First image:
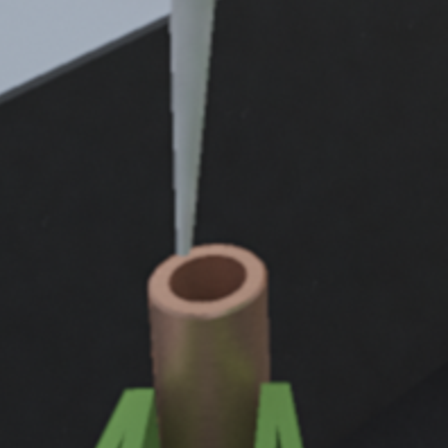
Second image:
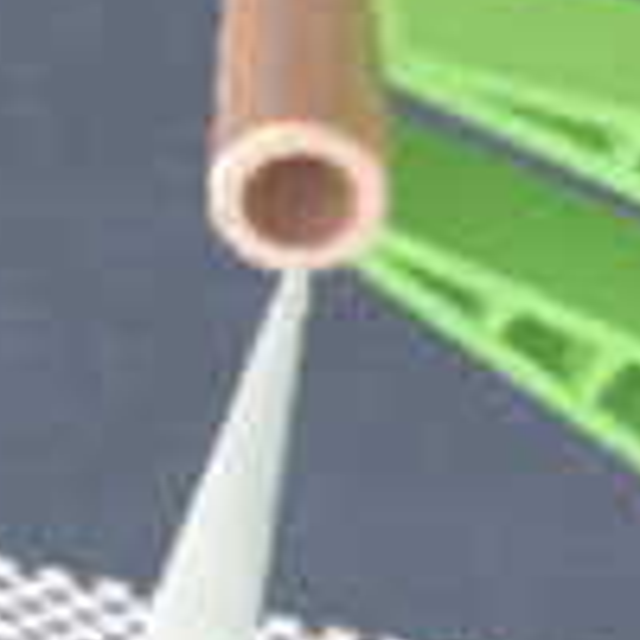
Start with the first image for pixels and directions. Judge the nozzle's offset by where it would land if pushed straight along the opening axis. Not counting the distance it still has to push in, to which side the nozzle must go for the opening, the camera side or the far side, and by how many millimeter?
To the far side, 1 mm.
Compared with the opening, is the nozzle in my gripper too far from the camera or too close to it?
It's too close to the camera.
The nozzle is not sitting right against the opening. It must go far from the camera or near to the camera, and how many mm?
Far from the camera, by 1 mm.
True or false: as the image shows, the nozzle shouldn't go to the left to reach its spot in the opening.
True
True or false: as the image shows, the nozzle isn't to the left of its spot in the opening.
False
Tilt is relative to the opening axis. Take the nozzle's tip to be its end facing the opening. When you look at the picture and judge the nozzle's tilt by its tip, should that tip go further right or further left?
The tip should go further right.
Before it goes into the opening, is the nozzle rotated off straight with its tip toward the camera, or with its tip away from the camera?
It's rotated with its tip toward the camera.
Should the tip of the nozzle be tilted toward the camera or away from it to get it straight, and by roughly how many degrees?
Away from the camera, 9°
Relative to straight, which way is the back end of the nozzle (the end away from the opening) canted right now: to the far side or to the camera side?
Far side
